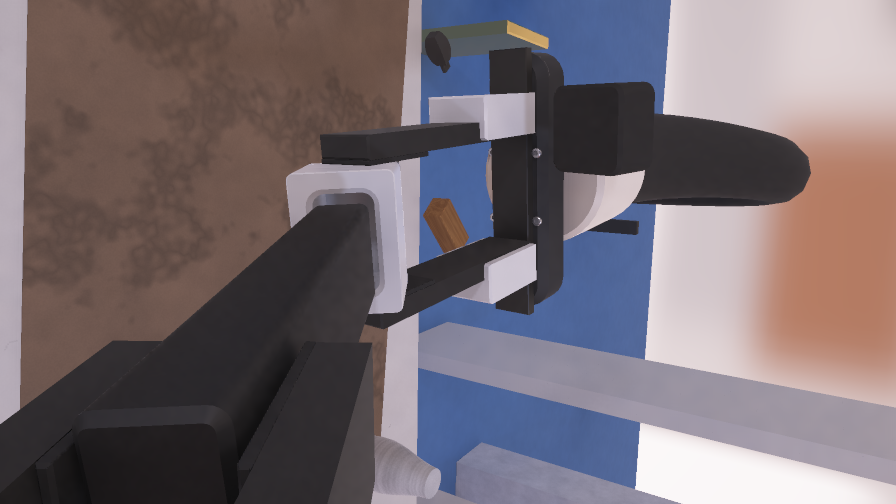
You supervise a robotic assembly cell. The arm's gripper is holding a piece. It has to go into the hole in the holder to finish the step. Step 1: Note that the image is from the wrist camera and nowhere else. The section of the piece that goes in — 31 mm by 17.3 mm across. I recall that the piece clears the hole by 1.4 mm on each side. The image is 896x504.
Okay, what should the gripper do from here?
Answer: It's lined up and straight, so guide it straight in.
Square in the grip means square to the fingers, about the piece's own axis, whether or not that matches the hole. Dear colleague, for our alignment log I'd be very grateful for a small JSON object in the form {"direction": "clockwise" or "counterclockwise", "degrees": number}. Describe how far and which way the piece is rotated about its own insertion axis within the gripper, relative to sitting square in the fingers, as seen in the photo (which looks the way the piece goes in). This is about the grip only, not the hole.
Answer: {"direction": "counterclockwise", "degrees": 3}
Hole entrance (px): (345, 245)
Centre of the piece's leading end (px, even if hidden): (344, 252)
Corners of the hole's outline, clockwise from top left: (310, 195), (372, 192), (380, 293), (320, 295)
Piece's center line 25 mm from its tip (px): (330, 275)
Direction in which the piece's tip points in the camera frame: [-0.01, -0.25, 0.97]
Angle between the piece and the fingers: 0°
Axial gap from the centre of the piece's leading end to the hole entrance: 8.9 mm
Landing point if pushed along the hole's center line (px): (349, 245)
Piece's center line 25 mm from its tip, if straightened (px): (330, 275)
